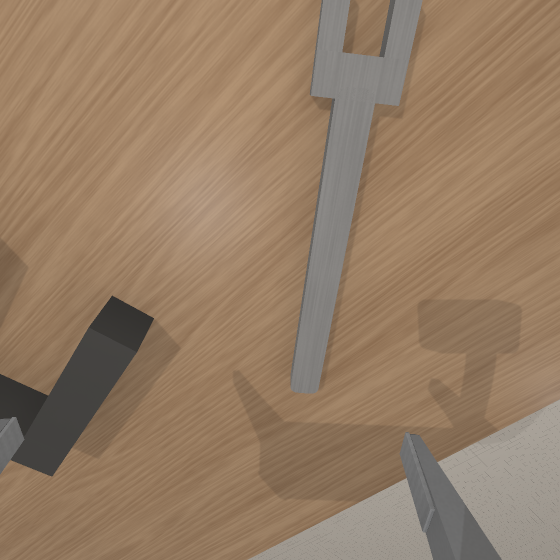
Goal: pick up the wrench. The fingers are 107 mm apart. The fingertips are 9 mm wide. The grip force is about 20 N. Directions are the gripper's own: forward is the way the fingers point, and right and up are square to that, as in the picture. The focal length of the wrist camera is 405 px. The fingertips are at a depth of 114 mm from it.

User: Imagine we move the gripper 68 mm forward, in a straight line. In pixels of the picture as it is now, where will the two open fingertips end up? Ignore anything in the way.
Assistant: (112, 301) and (361, 311)

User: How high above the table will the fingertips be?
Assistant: 38 mm

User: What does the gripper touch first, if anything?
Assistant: Nothing

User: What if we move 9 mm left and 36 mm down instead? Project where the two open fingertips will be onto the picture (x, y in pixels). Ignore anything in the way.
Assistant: (22, 505) and (355, 517)

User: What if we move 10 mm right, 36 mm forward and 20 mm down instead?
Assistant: (115, 391) and (394, 402)

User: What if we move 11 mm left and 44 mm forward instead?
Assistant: (58, 333) and (342, 345)

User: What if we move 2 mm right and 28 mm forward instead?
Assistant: (73, 363) and (387, 376)

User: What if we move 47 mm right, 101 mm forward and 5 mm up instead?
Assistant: (231, 262) and (446, 271)

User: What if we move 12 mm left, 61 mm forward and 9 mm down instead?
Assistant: (81, 326) and (333, 336)

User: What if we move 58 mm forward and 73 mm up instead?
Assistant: (65, 123) and (398, 138)

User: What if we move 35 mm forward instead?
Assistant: (77, 349) and (377, 361)
